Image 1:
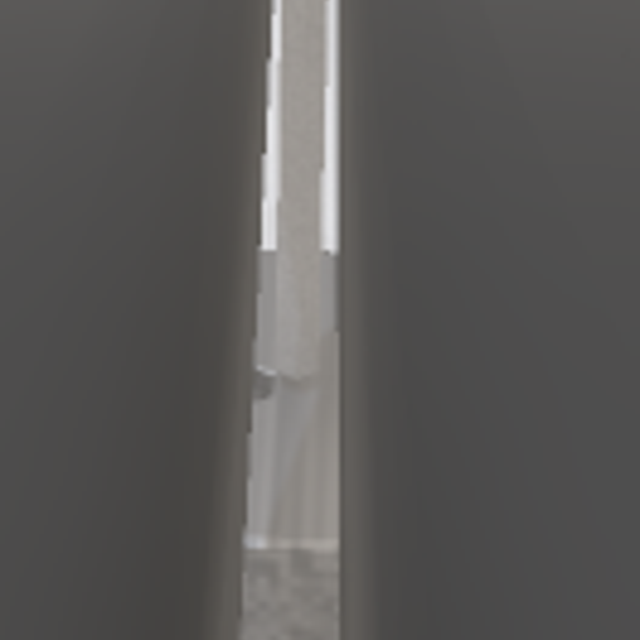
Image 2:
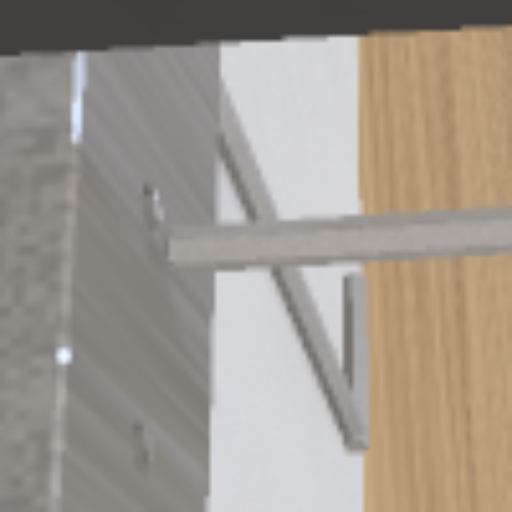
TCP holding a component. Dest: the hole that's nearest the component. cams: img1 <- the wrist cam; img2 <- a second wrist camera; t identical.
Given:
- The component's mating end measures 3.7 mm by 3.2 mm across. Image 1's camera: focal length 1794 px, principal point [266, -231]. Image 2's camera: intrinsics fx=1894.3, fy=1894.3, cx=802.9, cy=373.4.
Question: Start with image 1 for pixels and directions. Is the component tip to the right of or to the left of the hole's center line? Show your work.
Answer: Tip at [296, 364], hole at [248, 383]
Gap along the axis ≈ 1.6 mm
Pushed straight in, it lands at [296, 382]
Its miss has a component of 48.1 px to the right
Scale that way ≈ 13.47 px/mm
Offset = 48.1 / 13.47 = 3.6 mm
Final answer: Right
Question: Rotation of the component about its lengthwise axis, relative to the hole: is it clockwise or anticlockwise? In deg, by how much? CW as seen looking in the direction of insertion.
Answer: Unclear from this view: probably between 26° clockwise and 8° anticlockwise. I'd look again from closer, or from another side.
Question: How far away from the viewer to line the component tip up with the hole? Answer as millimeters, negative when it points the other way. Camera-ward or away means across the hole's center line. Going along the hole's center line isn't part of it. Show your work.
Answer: Image 1: tip at [296, 364], hole at [248, 383]
Image 2: tip at [172, 250], hole at [151, 208]
Let g be the gap along the axis, d the offset away from image 1's camera, and s the offset to the right in image 1
s ≈ 3.6 mm
In image 1 it looks 1.2 mm out along the axis: 0.76 g + 0.65 d - 0.01 s = 1.2
In image 2 it looks 1.1 mm out along the axis: 0.96 g + 0.27 d - 0.12 s = 1.1
Solving: g = 1.6 mm, d = 0.1 mm
Final answer: -0.1
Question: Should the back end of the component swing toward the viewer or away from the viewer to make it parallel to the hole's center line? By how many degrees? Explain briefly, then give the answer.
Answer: If it were straight, the component would be seen about 50° from end-on
It's seen about 50° from end-on
Its back end leans 50 - 50 = 0°
Final answer: 0°
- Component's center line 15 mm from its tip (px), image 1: [300, 194]
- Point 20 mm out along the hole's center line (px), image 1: [246, 155]
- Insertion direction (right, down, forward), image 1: [0.00, 0.93, 0.37]
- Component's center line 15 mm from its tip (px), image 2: [369, 238]
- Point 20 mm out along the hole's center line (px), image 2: [411, 188]
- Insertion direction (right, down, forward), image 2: [-1.00, 0.08, -0.02]
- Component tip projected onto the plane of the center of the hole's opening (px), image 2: [151, 252]
